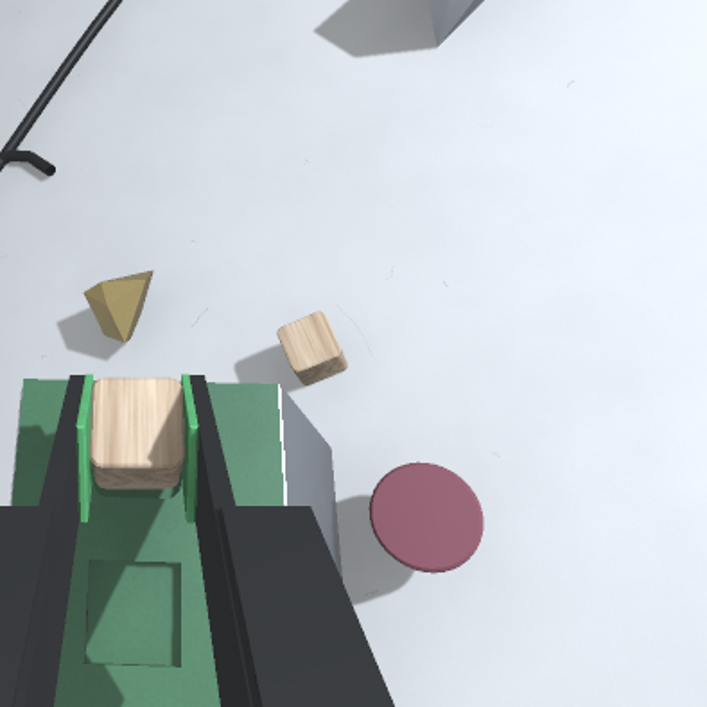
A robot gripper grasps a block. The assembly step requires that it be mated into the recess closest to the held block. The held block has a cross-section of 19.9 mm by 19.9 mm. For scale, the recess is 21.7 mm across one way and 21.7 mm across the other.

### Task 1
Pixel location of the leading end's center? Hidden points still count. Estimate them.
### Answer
[137, 447]
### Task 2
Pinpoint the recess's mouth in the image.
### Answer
[138, 453]
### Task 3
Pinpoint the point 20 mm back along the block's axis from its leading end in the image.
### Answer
[137, 421]
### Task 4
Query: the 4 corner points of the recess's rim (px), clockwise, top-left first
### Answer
[97, 410], [181, 412], [181, 499], [93, 496]
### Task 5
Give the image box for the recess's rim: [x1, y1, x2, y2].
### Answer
[93, 410, 181, 499]
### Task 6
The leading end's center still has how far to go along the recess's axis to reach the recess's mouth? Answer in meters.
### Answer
Hard to tell from nearly end-on: roughly 0.000 to 0.012 m. A side view would settle it.
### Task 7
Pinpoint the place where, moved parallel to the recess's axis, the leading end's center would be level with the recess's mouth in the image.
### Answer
[137, 453]
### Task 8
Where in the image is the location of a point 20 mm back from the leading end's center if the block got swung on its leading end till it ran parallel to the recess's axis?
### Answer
[135, 429]
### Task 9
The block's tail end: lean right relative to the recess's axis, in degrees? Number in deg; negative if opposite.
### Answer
1
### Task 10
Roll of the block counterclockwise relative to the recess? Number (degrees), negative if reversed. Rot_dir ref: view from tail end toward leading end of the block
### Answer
2
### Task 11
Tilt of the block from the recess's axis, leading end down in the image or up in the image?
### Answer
down
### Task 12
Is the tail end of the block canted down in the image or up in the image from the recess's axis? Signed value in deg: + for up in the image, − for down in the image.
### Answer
5
